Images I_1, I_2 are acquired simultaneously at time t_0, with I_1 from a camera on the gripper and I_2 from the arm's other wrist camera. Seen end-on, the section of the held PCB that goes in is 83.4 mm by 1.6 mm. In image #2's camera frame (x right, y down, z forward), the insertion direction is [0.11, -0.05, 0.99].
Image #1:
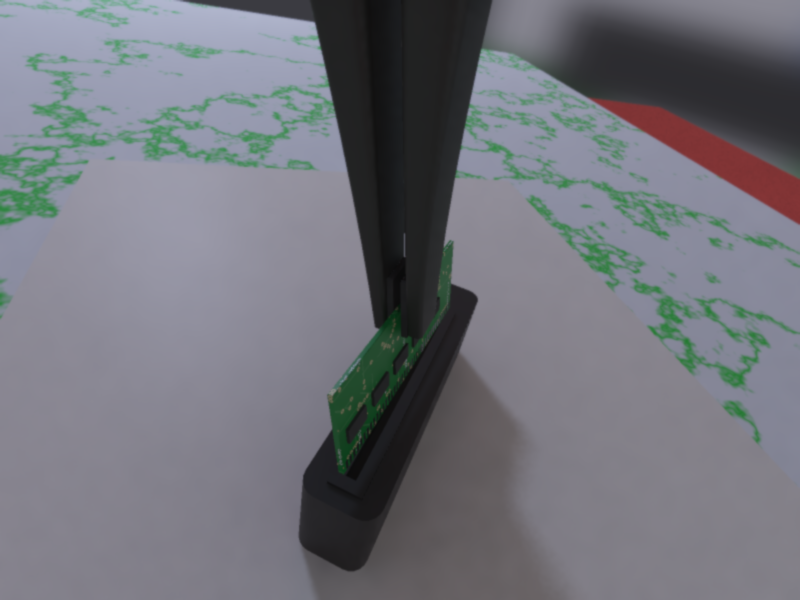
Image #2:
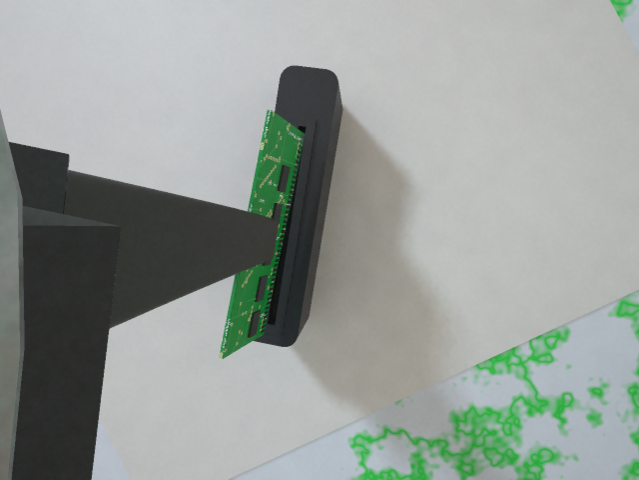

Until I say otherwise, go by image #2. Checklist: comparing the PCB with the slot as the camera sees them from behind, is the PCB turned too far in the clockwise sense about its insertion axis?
Yes
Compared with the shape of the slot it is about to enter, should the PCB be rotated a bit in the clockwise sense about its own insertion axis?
No
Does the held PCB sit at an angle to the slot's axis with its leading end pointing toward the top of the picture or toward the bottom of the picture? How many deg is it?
1° down
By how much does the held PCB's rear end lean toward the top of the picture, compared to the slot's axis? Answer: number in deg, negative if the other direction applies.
+1
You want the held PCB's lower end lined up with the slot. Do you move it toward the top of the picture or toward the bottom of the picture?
Up
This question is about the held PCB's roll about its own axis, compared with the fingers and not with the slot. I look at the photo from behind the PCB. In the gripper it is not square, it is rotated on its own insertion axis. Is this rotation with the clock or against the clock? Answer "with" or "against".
with
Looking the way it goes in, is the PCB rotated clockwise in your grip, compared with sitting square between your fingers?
Yes
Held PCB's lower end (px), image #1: (404, 374)
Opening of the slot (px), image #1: (405, 378)
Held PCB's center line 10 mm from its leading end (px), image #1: (404, 352)
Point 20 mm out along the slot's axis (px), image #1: (416, 339)
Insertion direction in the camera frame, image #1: [-0.17, 0.76, 0.62]
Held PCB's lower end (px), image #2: (282, 236)
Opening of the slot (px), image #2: (286, 227)
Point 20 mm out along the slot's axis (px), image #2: (275, 227)
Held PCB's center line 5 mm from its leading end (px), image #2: (277, 236)
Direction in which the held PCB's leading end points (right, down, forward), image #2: [0.30, -0.03, 0.95]
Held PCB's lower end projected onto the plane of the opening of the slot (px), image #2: (285, 235)
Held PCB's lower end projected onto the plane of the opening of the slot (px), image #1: (401, 386)
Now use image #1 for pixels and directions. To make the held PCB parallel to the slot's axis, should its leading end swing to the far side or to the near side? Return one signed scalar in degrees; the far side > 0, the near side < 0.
+1
